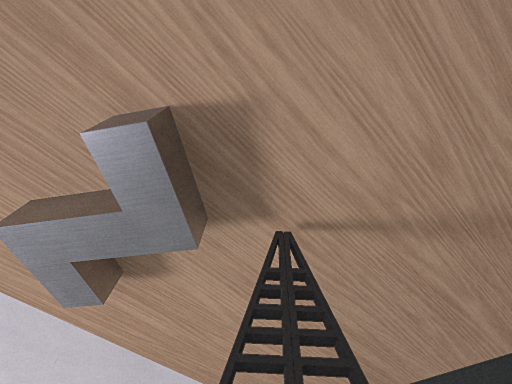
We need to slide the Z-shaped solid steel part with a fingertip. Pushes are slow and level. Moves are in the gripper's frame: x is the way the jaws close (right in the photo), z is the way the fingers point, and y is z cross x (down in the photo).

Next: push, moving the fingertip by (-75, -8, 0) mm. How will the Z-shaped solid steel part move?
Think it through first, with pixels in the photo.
The push goes from (283, 235) to (139, 219).
In the photo, it goes mostly left.
The center of mass is at (108, 222). Projected to the push's height, it's at (112, 218).
The push's line passes through the center of mass.
Pushing left, through the center of mass, slides it with almost no turn.
Answer: It slides along with almost no turn.

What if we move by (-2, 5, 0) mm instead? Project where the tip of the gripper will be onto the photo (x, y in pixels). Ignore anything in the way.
(278, 241)

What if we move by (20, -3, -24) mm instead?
(332, 267)

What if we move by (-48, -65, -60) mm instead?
(72, 181)

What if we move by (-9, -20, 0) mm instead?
(266, 203)
